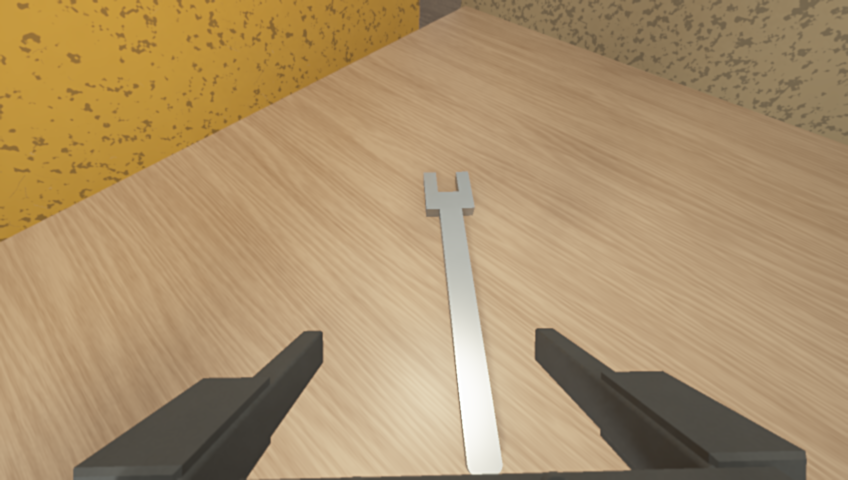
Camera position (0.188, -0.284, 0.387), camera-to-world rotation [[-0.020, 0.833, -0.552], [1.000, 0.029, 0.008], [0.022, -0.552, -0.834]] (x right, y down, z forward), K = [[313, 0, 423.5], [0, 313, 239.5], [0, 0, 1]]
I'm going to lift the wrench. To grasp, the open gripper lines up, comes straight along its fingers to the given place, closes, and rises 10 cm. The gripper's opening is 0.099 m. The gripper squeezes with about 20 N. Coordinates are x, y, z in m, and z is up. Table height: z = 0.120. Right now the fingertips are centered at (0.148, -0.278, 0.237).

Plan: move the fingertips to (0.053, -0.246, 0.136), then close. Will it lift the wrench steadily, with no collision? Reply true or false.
true

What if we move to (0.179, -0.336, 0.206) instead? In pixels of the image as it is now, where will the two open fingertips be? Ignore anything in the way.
(208, 423) and (410, 419)

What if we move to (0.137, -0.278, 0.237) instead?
(328, 322) and (530, 320)

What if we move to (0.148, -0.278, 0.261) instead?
(308, 331) and (552, 328)

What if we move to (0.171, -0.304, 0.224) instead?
(263, 403) and (478, 399)

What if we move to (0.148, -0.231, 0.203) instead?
(423, 365) and (598, 363)

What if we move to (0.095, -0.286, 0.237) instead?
(328, 249) and (504, 248)

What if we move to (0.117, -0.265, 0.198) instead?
(369, 313) and (526, 312)

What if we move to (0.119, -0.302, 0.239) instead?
(286, 286) and (479, 285)
